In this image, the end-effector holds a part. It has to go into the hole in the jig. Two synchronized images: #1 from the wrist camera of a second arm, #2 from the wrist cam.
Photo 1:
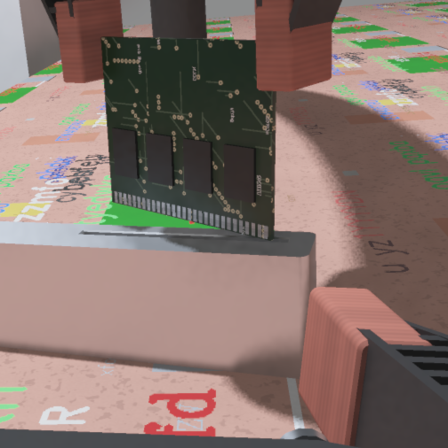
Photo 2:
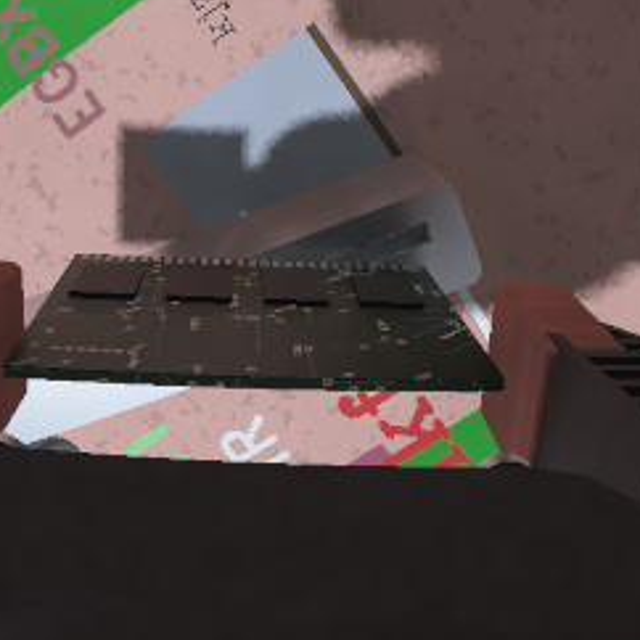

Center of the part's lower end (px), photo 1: (185,219)
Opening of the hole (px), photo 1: (179,235)
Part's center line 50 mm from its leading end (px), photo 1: (180,43)
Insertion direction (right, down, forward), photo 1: [0.09, 0.94, 0.34]
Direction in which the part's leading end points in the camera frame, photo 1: [0.06, 0.93, 0.35]
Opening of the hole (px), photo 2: (264,293)
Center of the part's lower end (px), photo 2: (250,263)
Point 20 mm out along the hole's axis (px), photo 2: (263,333)
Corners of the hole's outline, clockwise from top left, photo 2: (102,343), (425,223), (431,239), (110,358)
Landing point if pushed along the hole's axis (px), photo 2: (250,259)
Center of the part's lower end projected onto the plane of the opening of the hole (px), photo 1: (186,228)
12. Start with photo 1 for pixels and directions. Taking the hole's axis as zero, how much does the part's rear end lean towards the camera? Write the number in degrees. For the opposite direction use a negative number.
1
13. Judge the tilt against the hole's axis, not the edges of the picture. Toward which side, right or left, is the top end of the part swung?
right
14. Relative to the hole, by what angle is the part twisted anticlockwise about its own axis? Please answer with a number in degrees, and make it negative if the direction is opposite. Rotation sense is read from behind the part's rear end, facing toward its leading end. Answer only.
-24
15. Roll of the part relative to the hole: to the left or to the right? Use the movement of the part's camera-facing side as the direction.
Left
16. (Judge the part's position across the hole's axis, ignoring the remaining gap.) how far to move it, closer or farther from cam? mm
closer, 6.2 mm
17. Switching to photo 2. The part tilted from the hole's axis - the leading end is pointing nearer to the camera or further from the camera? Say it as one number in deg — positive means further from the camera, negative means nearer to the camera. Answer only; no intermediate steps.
1
